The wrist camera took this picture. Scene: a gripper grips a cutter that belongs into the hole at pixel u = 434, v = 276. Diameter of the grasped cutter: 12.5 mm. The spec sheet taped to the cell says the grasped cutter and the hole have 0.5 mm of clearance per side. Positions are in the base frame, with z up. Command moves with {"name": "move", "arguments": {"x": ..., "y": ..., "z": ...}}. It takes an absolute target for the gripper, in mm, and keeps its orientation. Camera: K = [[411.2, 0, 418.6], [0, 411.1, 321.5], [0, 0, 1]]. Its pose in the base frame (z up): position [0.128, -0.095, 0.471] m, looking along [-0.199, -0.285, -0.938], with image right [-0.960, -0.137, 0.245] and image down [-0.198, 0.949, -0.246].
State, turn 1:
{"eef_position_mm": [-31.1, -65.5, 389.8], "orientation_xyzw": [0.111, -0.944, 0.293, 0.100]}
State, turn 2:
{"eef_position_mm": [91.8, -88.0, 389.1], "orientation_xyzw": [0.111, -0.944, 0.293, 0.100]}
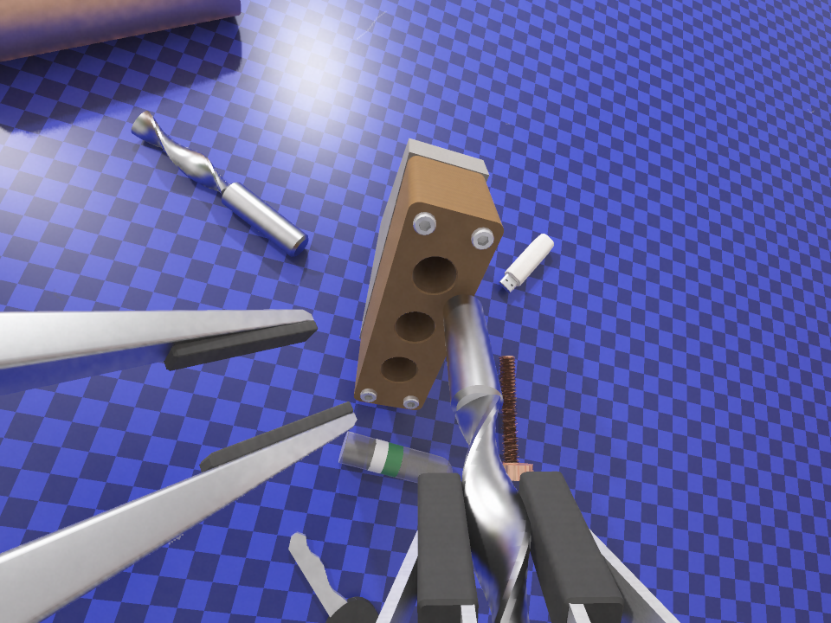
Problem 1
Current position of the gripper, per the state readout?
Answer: [91.8, -88.0, 389.1]

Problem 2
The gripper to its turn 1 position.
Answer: {"name": "move", "arguments": {"x": -31.1, "y": -65.5, "z": 389.8}}

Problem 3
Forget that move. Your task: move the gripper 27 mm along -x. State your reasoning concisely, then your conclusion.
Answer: Now at [91.8, -88.0, 389.1]
Move by [-27.0, 0.0, 0.0]
x: 91.8 - 27.0 = 64.8
y: -88.0 + 0.0 = -88.0
z: 389.1 + 0.0 = 389.1
Final answer: {"name": "move", "arguments": {"x": 64.8, "y": -88.0, "z": 389.1}}

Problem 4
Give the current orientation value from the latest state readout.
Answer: [0.111, -0.944, 0.293, 0.100]

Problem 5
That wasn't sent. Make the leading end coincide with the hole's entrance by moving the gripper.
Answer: {"name": "move", "arguments": {"x": 103.1, "y": -94.9, "z": 393.1}}
